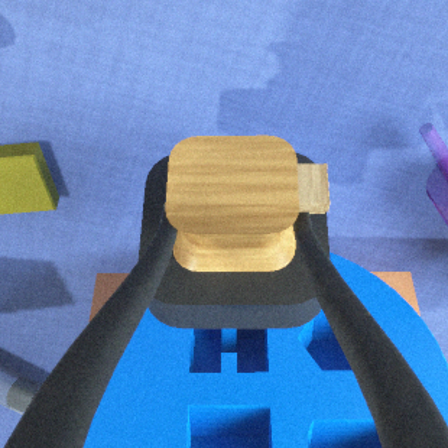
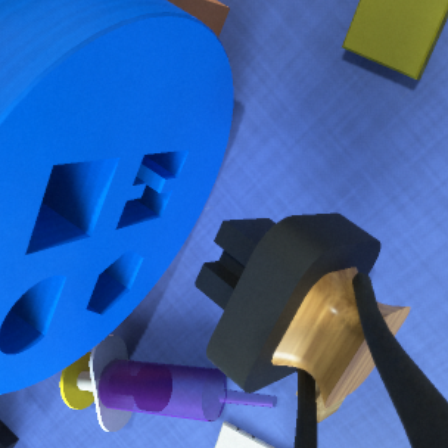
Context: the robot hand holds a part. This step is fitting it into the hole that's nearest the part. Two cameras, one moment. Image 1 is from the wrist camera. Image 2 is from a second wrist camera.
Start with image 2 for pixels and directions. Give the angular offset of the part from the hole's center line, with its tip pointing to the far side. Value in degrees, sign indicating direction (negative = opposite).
11
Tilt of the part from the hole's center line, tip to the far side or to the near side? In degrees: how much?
11° to the far side
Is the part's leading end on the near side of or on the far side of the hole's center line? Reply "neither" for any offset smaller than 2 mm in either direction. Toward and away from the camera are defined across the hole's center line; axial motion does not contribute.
neither
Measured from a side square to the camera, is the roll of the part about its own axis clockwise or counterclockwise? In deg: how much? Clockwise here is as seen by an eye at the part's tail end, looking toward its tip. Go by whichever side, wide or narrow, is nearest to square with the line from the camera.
25° counterclockwise
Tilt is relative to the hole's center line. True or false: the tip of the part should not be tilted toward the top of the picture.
True
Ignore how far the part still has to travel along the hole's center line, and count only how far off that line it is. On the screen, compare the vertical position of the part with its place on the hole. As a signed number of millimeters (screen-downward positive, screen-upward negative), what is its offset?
+2.2 mm
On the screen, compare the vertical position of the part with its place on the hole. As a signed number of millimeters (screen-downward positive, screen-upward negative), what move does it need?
-2.2 mm
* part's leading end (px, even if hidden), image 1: [236, 280]
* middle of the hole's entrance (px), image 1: [229, 338]
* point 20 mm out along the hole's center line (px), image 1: [228, 298]
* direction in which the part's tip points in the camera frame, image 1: [0.03, 0.58, 0.81]
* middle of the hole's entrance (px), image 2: [153, 188]
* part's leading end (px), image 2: [230, 249]
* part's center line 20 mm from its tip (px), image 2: [283, 290]
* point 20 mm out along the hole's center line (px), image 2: [210, 226]
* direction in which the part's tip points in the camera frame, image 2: [-0.74, -0.58, 0.34]
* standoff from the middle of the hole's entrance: 28.5 mm
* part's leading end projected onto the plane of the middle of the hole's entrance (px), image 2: [150, 195]
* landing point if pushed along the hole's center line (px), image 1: [236, 339]
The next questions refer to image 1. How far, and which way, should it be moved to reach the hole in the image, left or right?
2.2 mm left
